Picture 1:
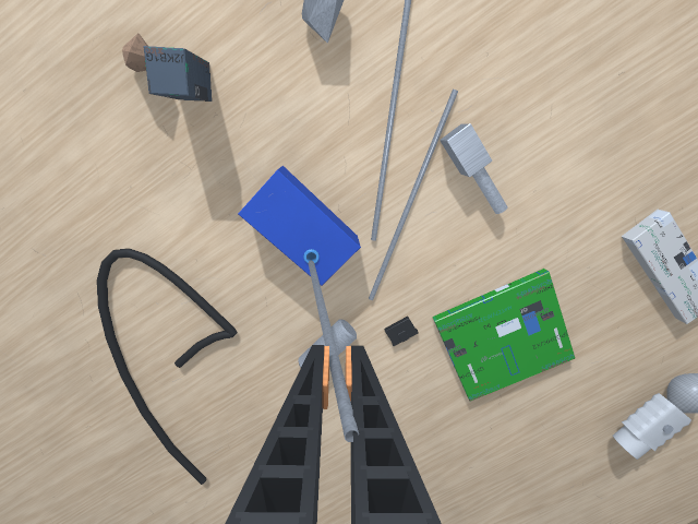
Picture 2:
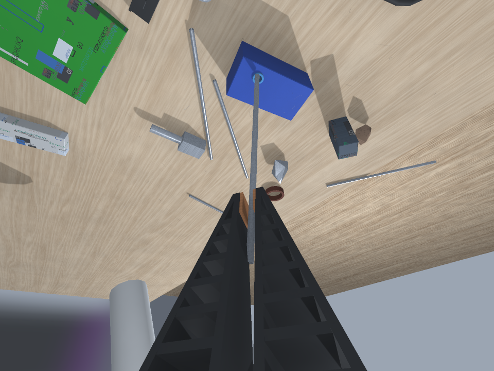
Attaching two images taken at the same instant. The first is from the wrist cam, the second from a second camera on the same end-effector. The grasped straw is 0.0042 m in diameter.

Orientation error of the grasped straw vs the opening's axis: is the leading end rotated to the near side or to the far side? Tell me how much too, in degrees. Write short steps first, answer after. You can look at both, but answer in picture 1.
Leading end at x=311, y=263
50 mm back along its center line: x=317, y=289
If it were straight, that would be at x=307, y=292
The difference has a component of 4.6 px to the near side
At about 1.63 px/mm, that's 4.6 / 1.63 = 2.8 mm
Its rear end leans asin(2.8 / 50) = 3° that way, so its leading end points to the far side
So: 3 degrees to the far side
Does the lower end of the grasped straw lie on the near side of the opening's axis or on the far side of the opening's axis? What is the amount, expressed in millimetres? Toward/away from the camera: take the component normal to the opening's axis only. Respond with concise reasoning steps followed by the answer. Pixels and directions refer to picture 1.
Picture 1: leading end at x=311, y=263, opening at x=311, y=257
Picture 2: leading end at x=257, y=75, opening at x=258, y=78
Let g be the gap along the axis, d the offset away from picture 1's camera, and s the offset to the right in picture 1
s ≈ 0.4 mm
In picture 1 it looks 4.3 mm out along the axis: 0.32 g + 0.95 d = 4.3
In picture 2 it looks -2.6 mm out along the axis: 0.48 g - 0.88 d + 0.01 s = -2.6
Solving: g = 1.8 mm, d = 3.9 mm
So: 3.9 mm to the far side
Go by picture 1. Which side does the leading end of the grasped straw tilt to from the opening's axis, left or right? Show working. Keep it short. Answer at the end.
Leading end at x=311, y=263
50 mm back along its center line: x=317, y=289
If it were straight, that would be at x=307, y=292
The difference has a component of 9.0 px right
At about 1.78 px/mm, that's 9.0 / 1.78 = 5.1 mm
Its rear end leans asin(5.1 / 50) = 6° that way, so its leading end points left
So: left
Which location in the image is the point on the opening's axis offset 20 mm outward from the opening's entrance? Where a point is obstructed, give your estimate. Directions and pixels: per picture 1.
x=310, y=267
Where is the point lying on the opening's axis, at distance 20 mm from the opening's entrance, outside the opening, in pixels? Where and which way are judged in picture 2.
x=259, y=90
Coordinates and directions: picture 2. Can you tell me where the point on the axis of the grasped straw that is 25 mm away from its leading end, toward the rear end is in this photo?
x=256, y=93
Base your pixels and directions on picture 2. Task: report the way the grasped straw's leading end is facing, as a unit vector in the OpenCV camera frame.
[0.05, -0.83, 0.55]
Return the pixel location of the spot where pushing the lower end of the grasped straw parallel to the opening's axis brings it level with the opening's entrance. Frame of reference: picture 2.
x=257, y=74
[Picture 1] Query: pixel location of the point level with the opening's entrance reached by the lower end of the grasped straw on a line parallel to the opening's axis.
x=311, y=262
